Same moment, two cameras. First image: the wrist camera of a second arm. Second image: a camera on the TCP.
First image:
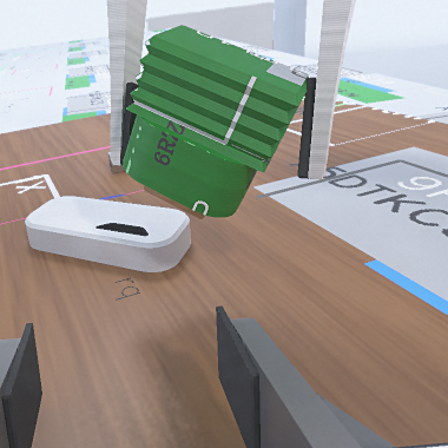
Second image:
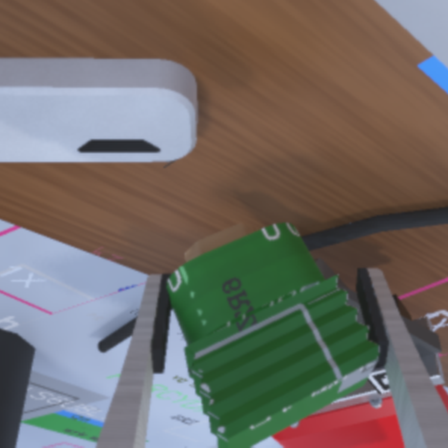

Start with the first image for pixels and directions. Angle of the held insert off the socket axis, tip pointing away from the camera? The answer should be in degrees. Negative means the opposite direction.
12
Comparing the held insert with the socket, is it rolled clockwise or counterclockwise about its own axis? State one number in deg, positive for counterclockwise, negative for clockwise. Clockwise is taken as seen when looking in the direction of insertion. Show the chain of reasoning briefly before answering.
Across its tip, its midline runs from (147, 188) to (202, 216)
Matched to the socket, that would run from (147, 187) to (202, 216)
So it's rolled about 1° counterclockwise
So: 1
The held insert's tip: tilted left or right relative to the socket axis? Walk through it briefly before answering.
Tip at (174, 202)
30 mm back along its center line: (209, 114)
If it were straight, that would be at (167, 104)
The difference has a component of 38.6 px right
At about 3.69 px/mm, that's 38.6 / 3.69 = 10.5 mm
Its rear end leans asin(10.5 / 30) = 20° that way, so its tip points left
So: Left
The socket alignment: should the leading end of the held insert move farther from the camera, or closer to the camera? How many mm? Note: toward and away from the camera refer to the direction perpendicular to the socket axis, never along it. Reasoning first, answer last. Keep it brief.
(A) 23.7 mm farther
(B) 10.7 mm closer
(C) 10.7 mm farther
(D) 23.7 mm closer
The first image: tip at (174, 202), socket at (123, 228)
The second image: tip at (218, 235), socket at (118, 145)
Let g be the gap along the axis, d the offset away from the first image's camera, and s the offset to the right in the first image
s ≈ 17.8 mm
In the first image it looks 6.1 mm out along the axis: 0.88 g + 0.47 d - 0.03 s = 6.1
In the second image it looks 20.3 mm out along the axis: 0.8 g - 0.46 d - 0.38 s = 20.3
Solving: g = 20.2 mm, d = -23.7 mm
So: A
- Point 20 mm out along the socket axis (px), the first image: (117, 178)
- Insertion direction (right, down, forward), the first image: [0.11, 0.91, 0.39]
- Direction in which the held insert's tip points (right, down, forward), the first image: [-0.24, 0.79, 0.56]
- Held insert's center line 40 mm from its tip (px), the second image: (288, 380)
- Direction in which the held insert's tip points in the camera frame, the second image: [-0.44, -0.69, 0.57]
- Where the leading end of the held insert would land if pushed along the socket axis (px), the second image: (219, 172)
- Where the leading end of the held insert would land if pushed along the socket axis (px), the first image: (178, 258)
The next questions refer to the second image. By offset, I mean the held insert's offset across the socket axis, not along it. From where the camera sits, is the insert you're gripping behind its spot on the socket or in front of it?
Behind
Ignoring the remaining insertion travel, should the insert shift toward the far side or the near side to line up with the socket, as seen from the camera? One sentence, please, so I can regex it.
It should shift toward the near side.
